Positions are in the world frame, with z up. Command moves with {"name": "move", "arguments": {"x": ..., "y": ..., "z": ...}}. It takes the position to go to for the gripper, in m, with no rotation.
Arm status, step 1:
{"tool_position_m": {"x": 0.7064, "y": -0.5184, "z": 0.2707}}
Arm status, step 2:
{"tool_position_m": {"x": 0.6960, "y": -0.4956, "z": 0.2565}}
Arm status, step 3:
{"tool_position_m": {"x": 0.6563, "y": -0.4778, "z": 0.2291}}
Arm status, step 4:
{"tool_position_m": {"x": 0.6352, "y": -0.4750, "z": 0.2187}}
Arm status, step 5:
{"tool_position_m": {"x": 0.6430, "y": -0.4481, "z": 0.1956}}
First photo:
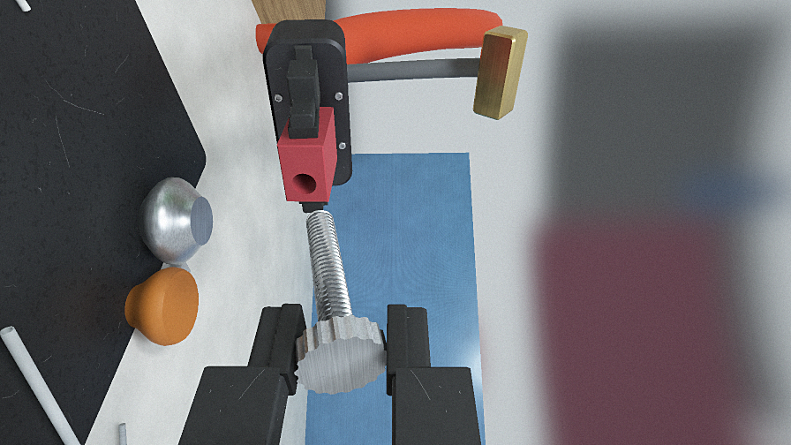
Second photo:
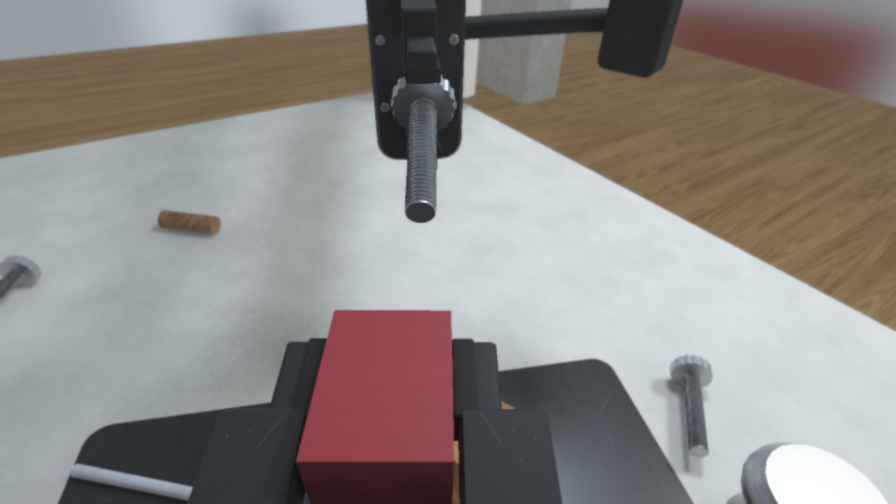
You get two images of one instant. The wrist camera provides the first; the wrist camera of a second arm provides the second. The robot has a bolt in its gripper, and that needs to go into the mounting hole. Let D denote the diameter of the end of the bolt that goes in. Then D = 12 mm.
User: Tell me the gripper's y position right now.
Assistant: -0.4481
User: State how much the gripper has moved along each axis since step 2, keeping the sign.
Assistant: {"x": -0.0530, "y": 0.0475, "z": -0.0609}
